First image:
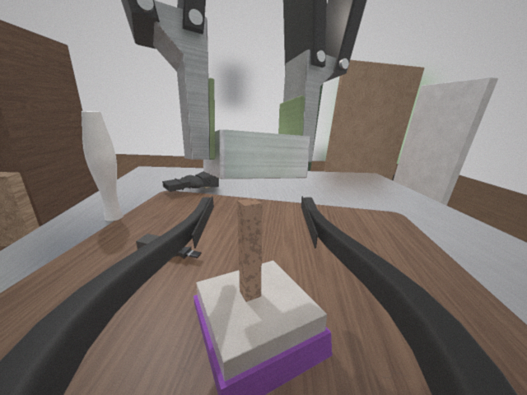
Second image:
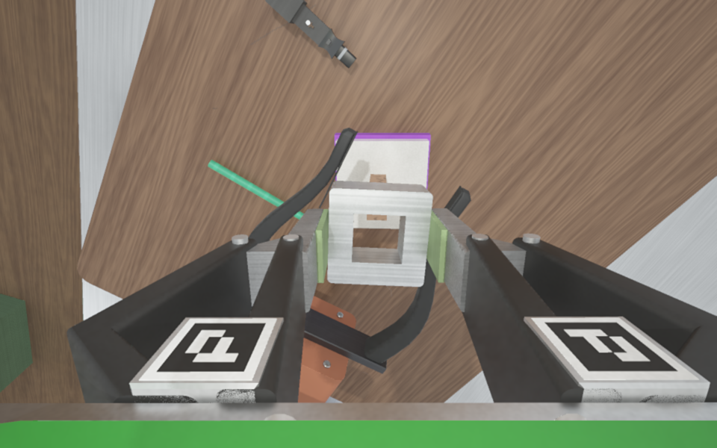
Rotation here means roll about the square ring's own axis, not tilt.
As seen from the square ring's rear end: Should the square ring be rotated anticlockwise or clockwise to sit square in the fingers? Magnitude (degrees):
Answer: 3° anticlockwise
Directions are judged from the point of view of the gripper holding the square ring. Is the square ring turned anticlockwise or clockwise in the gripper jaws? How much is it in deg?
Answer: 3° clockwise
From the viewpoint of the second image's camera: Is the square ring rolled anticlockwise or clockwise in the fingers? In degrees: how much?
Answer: 3° clockwise
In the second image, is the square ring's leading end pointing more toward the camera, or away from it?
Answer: away
